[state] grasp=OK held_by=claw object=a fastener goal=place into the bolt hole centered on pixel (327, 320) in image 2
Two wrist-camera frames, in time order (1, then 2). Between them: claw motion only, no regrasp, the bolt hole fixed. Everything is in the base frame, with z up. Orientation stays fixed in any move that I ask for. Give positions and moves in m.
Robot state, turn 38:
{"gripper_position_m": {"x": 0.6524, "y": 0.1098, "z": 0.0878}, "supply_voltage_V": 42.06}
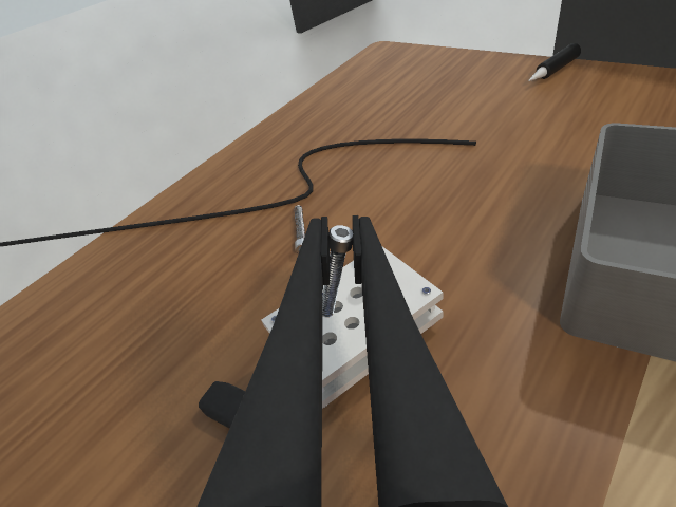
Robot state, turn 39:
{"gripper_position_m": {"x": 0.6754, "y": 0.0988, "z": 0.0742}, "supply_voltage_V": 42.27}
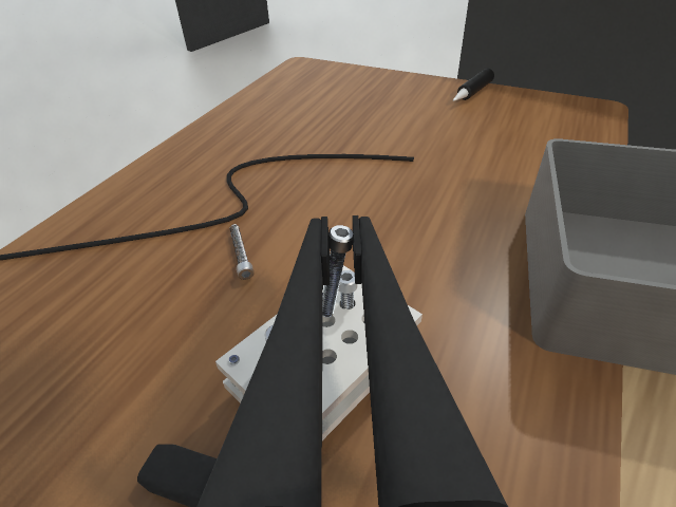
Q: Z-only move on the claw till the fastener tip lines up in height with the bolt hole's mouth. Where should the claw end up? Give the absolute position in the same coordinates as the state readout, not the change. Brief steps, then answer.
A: Now at {"x": 0.6754, "y": 0.0988, "z": 0.0742}
Move by {"x": 0.0000, "y": 0.0000, "z": -0.0092}
x: 0.6754 + 0.0000 = 0.6754
y: 0.0988 + 0.0000 = 0.0988
z: 0.0742 - 0.0092 = 0.0650
Answer: {"x": 0.6754, "y": 0.0988, "z": 0.0650}
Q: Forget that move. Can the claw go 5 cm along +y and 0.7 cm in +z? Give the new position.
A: {"x": 0.6754, "y": 0.1488, "z": 0.0812}
